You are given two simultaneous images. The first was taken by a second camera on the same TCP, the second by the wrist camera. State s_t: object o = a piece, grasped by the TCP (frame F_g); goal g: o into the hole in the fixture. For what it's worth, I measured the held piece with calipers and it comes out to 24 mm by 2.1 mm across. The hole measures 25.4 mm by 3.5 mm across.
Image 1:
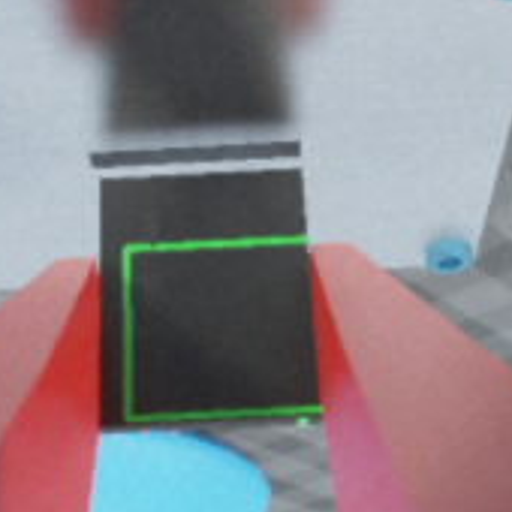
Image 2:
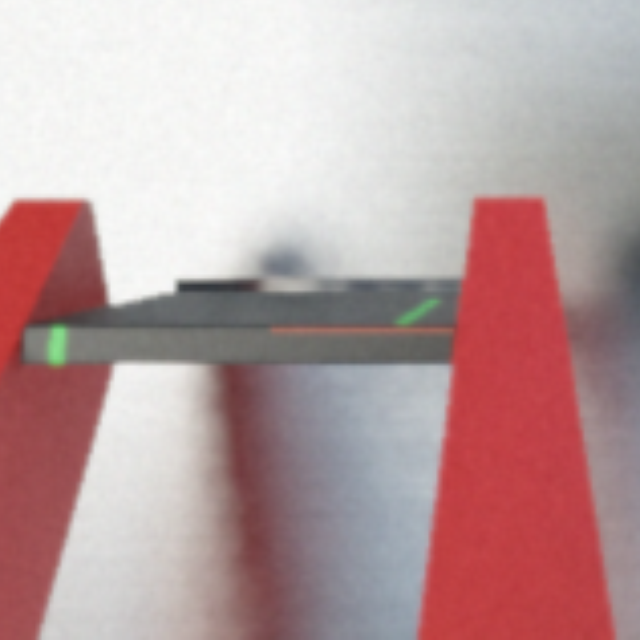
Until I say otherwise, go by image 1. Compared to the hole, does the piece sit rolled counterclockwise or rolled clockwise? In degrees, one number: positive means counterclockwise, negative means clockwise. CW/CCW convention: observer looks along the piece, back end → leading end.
0
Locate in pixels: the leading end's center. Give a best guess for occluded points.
[201, 176]
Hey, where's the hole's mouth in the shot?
[195, 154]
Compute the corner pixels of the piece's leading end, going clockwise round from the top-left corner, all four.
[99, 177], [302, 166], [302, 176], [101, 186]
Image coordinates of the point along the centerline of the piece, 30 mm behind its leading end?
[209, 409]
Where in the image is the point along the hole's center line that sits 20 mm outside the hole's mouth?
[201, 302]
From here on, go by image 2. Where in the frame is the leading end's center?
[328, 306]
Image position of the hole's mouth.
[342, 303]
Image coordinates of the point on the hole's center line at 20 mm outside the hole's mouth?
[295, 324]
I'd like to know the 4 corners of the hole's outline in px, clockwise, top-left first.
[174, 278], [513, 278], [512, 328], [170, 328]
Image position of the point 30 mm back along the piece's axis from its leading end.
[245, 341]
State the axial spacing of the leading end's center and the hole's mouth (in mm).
3 mm
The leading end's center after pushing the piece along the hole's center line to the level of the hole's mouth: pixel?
[334, 303]
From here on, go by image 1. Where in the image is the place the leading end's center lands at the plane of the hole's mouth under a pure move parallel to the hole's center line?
[200, 154]
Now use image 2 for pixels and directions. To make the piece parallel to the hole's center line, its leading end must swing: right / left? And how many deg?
0 deg
